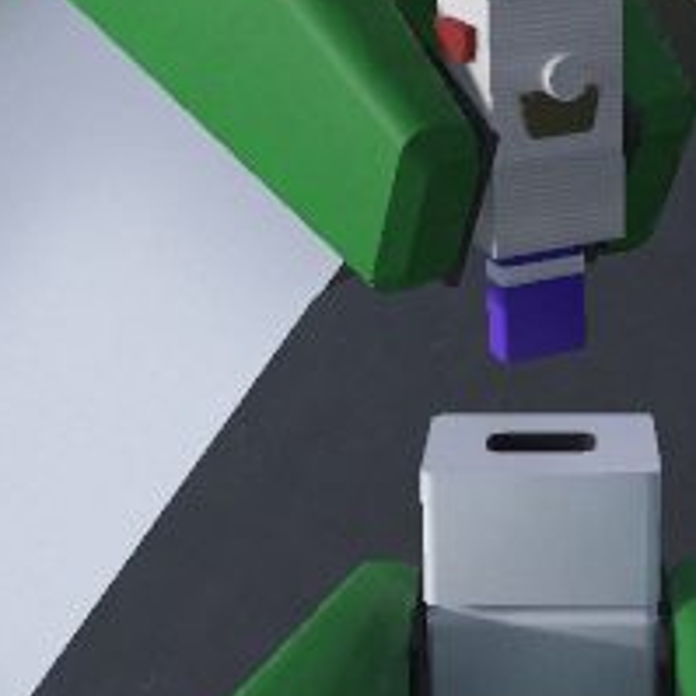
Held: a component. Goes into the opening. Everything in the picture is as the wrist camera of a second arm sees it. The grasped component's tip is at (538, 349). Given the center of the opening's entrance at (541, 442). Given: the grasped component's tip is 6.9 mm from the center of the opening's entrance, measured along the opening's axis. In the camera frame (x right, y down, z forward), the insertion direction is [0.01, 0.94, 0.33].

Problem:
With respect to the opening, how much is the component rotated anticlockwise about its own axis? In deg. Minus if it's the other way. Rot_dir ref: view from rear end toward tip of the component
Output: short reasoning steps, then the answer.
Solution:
Across its tip, its midline runs from (496, 358) to (578, 341)
Matched to the opening, that would run from (492, 350) to (583, 348)
So it's rolled about 25° anticlockwise
Answer: 25
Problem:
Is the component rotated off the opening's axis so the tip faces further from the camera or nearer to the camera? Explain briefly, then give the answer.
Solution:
If it were straight, the component would be seen about 74° from end-on
It's seen about 68° from end-on
Its rear end leans 74 - 68 = 6° nearer to the camera, so its tip points further from the camera
Answer: Further
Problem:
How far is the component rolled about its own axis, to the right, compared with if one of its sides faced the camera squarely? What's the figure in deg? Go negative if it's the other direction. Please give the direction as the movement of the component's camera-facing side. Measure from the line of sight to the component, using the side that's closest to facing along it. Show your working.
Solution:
Across its tip, its midline runs from (496, 358) to (578, 341)
Square to the camera, that would run from (492, 351) to (583, 348)
So it's rolled about 24° to the right
Answer: 24
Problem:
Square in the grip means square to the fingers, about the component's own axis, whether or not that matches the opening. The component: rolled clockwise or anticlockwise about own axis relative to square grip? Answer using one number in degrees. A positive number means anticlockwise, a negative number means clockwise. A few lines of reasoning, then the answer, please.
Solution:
Across its tip, its midline runs from (496, 358) to (578, 341)
Square in the fingers, that would run from (499, 359) to (575, 340)
So it's rolled about 7° clockwise
Answer: -7
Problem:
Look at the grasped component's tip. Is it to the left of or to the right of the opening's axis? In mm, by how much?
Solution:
Left, 0.2 mm
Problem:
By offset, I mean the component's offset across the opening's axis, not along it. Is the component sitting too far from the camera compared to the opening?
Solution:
Yes
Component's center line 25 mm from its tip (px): (529, 47)
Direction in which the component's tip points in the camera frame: [0.03, 0.91, 0.42]
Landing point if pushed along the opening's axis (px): (538, 428)
